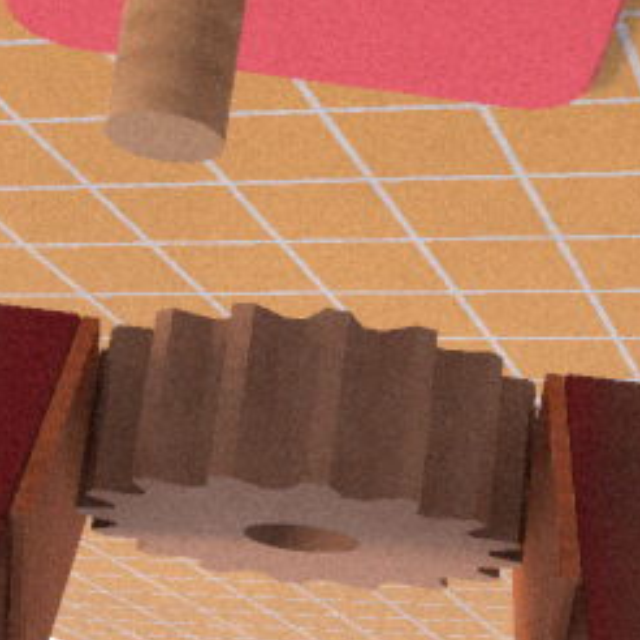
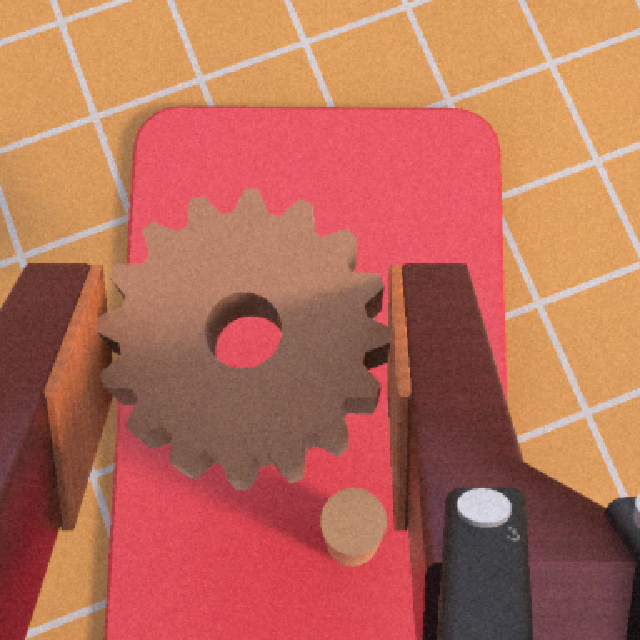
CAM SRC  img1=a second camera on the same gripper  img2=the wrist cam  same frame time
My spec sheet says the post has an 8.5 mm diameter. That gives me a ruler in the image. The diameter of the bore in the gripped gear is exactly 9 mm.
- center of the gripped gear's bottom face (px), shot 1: (320, 381)
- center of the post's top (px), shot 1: (164, 137)
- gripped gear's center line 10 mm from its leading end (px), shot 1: (305, 504)
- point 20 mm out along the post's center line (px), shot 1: (120, 409)
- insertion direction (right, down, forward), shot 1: [0.09, -0.94, 0.34]
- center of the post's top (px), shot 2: (353, 521)
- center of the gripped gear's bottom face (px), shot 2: (251, 351)
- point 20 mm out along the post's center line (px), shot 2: (354, 509)
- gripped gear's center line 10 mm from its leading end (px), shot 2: (245, 334)
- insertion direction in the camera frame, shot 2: [0.00, 0.28, 0.96]
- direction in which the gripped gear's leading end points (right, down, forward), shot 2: [0.00, 0.28, 0.96]
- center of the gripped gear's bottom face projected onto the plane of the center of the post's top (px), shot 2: (256, 365)
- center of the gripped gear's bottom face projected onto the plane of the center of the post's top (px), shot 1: (335, 262)

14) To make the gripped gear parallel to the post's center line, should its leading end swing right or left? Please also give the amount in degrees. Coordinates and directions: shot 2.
0 deg

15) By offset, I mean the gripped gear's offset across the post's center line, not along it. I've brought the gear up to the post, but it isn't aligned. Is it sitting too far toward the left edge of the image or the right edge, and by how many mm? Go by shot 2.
The left edge, 13.0 mm

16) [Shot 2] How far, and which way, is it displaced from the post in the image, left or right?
13.0 mm left

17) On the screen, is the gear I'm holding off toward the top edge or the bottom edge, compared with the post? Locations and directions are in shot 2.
top

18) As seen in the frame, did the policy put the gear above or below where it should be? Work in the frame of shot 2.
Above

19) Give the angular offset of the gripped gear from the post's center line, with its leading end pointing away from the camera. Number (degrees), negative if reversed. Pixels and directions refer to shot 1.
0

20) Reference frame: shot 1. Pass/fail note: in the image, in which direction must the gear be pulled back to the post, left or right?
Left
